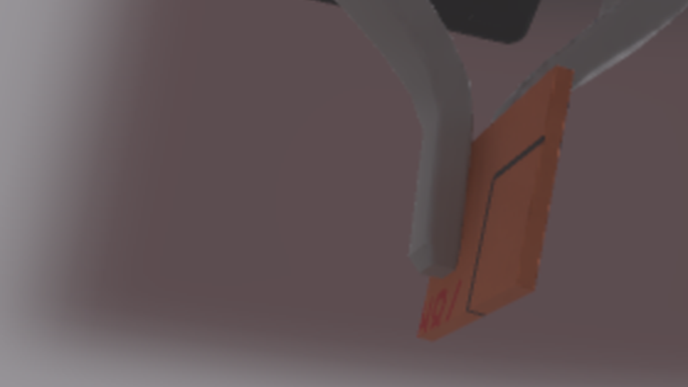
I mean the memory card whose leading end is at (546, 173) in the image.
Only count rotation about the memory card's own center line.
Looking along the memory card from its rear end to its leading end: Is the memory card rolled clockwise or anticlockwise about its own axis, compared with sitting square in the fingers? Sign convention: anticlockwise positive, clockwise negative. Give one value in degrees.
6
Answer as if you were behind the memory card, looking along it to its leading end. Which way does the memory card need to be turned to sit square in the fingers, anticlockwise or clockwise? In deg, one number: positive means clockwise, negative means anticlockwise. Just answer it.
6
